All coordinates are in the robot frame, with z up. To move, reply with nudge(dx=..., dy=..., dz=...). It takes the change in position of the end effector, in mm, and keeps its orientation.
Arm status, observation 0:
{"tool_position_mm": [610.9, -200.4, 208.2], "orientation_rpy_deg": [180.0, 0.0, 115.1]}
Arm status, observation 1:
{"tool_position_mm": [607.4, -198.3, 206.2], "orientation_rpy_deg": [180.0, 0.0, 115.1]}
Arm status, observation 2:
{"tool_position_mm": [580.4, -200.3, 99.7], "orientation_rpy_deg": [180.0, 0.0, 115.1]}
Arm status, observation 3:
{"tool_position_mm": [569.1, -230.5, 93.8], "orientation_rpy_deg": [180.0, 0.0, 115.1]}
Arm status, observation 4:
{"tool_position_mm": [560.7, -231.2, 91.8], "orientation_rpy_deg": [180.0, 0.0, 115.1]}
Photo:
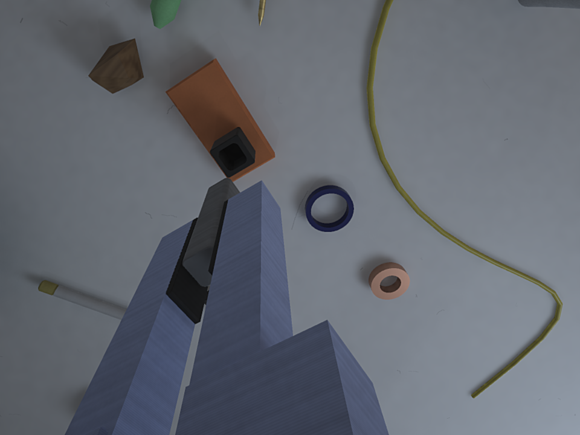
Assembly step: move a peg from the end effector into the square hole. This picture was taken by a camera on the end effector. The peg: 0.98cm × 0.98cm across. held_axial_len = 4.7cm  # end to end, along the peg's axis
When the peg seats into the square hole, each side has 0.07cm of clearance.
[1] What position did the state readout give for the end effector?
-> [560.7, -231.2, 91.8]
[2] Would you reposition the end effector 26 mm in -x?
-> nudge(dx=-26.0, dy=0.0, dz=0.0)
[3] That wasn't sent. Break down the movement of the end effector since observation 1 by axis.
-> [-46.7, -32.9, -114.4]
